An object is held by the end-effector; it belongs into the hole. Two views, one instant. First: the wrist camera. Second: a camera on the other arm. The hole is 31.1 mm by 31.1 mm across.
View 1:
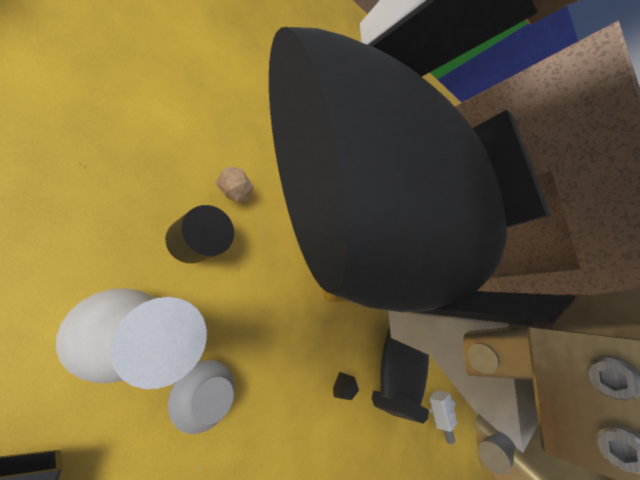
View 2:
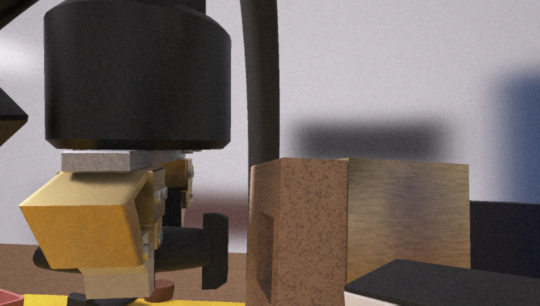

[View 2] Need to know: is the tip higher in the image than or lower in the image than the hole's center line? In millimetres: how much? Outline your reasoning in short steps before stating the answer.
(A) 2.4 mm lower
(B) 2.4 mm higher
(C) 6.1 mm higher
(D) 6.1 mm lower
Tip at (227, 246), hole at (264, 252)
Gap along the axis ≈ 13.6 mm
Pushed straight in, it lands at (257, 246)
Its miss has a component of 5.8 px up in the image
Scale that way ≈ 2.4 px/mm
Offset = 5.8 / 2.4 = 2.4 mm
Final answer: B
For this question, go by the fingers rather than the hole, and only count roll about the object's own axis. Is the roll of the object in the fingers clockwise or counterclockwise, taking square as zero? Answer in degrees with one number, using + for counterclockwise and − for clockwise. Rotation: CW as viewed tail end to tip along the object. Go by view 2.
11
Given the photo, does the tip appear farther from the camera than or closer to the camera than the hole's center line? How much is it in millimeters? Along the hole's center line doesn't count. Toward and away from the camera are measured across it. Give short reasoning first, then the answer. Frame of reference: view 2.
View 2: tip at (227, 246), hole at (264, 252)
View 1: tip at (481, 186), hole at (508, 230)
Let g be the gap along the axis, d the offset away from view 2's camera, and s the offset downward in view 2
s ≈ -2.4 mm
In view 2 it looks 16.4 mm out along the axis: 0.98 g + 0.19 d = 16.4
In view 1 it looks -15.5 mm across the axis (down is positive): -1.0 d - 0.06 s = -15.5
Solving: g = 13.7 mm, d = 15.6 mm
Final answer: 15.6 mm farther
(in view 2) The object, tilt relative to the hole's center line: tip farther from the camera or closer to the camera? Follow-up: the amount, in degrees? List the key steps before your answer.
If it were straight, the object would be seen about 85° from end-on
It's seen about 91° from end-on
Its tail end leans 91 - 85 = 6° farther from the camera, so its tip points closer to the camera
Final answer: 6° closer
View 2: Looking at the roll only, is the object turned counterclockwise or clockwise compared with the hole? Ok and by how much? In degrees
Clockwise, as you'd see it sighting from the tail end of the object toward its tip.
4° counterclockwise
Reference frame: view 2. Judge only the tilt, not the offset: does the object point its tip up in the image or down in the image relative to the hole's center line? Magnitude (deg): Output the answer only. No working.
1° up
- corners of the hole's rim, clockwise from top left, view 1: (451, 200), (551, 170), (580, 269), (473, 279)
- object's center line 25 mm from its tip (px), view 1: (443, 179)
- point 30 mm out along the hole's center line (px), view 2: (189, 252)
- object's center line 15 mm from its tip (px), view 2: (193, 247)
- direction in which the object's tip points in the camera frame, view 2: [1.00, 0.00, 0.10]
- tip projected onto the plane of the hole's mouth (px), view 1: (493, 186)
